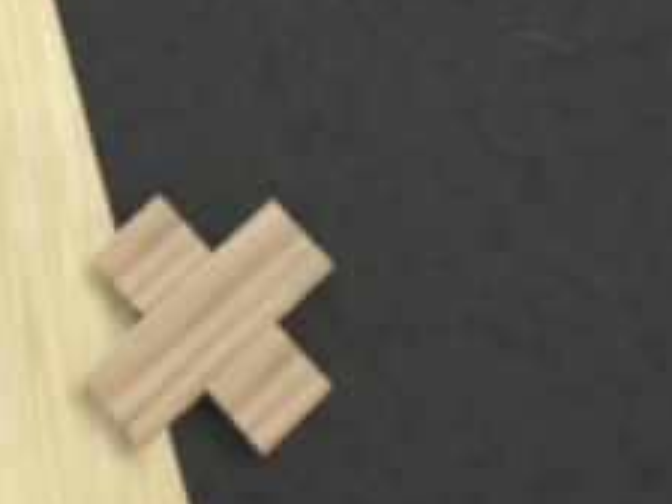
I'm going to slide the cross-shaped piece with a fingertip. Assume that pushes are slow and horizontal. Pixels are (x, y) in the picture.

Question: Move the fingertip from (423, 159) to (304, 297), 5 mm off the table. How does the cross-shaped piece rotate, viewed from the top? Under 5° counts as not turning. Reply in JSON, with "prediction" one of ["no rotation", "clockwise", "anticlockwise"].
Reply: {"prediction": "clockwise"}
